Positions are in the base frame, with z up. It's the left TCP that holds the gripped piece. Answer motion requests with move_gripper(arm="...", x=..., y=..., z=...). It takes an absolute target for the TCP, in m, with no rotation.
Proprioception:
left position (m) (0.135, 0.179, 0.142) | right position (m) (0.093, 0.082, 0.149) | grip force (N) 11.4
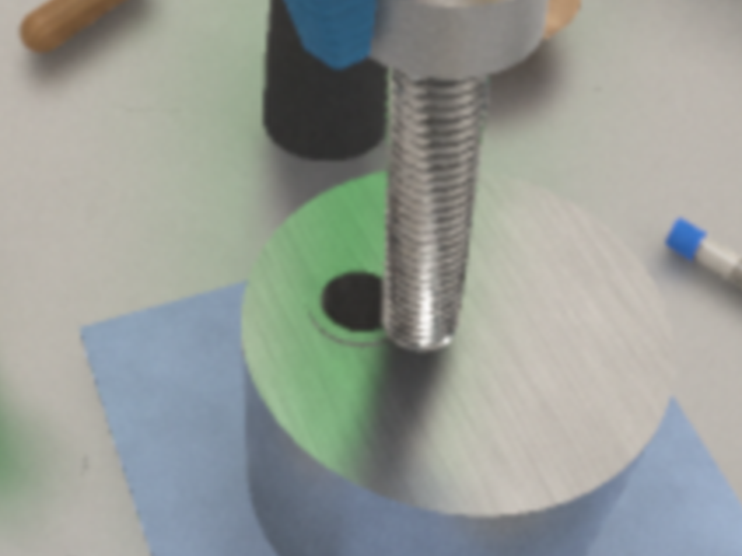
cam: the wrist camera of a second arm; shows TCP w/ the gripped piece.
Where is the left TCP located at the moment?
(0.135, 0.179, 0.142)
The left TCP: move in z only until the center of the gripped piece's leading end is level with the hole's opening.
move_gripper(arm="left", x=0.135, y=0.179, z=0.141)
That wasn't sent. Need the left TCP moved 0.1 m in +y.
move_gripper(arm="left", x=0.135, y=0.279, z=0.142)
